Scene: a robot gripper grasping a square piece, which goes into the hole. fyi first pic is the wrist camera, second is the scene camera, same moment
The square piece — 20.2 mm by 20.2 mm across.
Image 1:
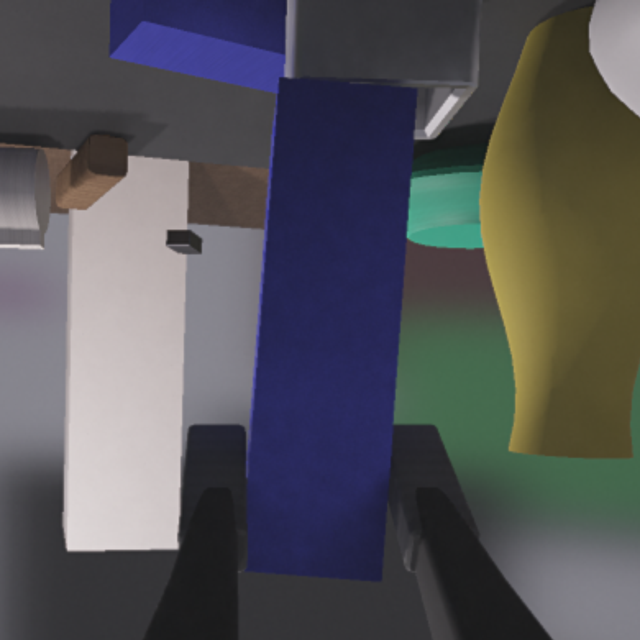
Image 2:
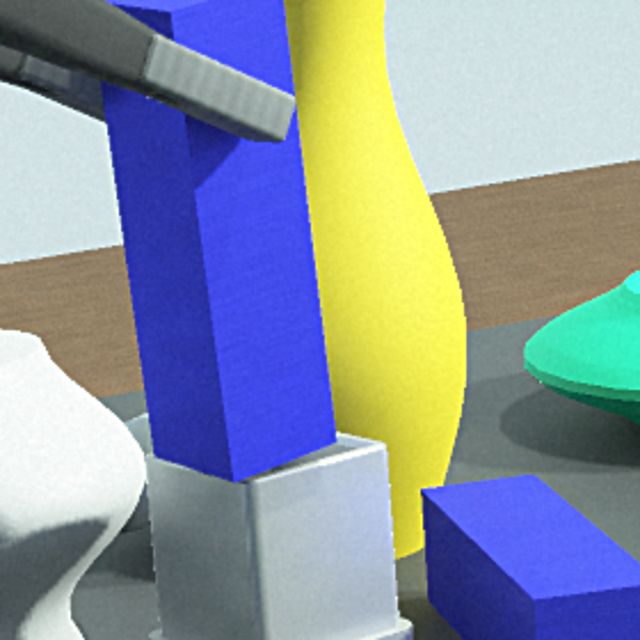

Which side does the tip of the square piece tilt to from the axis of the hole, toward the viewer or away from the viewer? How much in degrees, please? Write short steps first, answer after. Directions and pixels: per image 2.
If it were straight, the square piece would be seen about 76° from end-on
It's seen about 71° from end-on
Its back end leans 76 - 71 = 5° toward the viewer, so its tip points away from the viewer
Answer: 5° away
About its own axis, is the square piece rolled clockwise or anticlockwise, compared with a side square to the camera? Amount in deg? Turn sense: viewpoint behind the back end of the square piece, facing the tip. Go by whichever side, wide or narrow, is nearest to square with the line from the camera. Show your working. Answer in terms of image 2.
Across its tip, its midline runs from (193, 469) to (295, 430)
Square to the camera, that would run from (180, 458) to (310, 440)
So it's rolled about 36° anticlockwise
Answer: 36° anticlockwise
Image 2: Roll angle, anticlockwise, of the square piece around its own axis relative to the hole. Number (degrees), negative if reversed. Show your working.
Across its tip, its midline runs from (193, 469) to (295, 430)
Matched to the hole, that would run from (193, 469) to (295, 430)
So it's rolled about 0°
Answer: 0
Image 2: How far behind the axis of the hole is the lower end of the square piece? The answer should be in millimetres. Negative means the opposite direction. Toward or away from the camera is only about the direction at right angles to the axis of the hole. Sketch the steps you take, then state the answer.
Image 2: tip at (245, 449), hole at (264, 449)
Image 1: tip at (339, 111), hole at (371, 112)
Let g be the gap along the axis, d the offset away from image 2's camera, and s the offset to the right in image 2
s ≈ -3.0 mm
In image 2 it looks 0.2 mm out along the axis: 0.97 g + 0.24 d = 0.2
In image 1 it looks -5.0 mm across the axis (right is positive): 0.7 d - 0.71 s = -5.0
Solving: g = 2.7 mm, d = -10.2 mm
Answer: -10.2
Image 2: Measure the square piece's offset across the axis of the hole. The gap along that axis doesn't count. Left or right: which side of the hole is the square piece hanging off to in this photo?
left
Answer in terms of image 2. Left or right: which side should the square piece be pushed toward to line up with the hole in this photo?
right
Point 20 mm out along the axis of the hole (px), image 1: (366, 233)
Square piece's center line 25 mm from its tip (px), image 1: (327, 269)
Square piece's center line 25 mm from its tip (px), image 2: (224, 294)
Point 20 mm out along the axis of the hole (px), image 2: (254, 324)
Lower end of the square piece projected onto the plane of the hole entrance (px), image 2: (246, 467)
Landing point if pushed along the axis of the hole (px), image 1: (340, 93)
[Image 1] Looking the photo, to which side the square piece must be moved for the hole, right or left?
Right
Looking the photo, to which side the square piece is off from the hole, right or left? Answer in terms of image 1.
Left
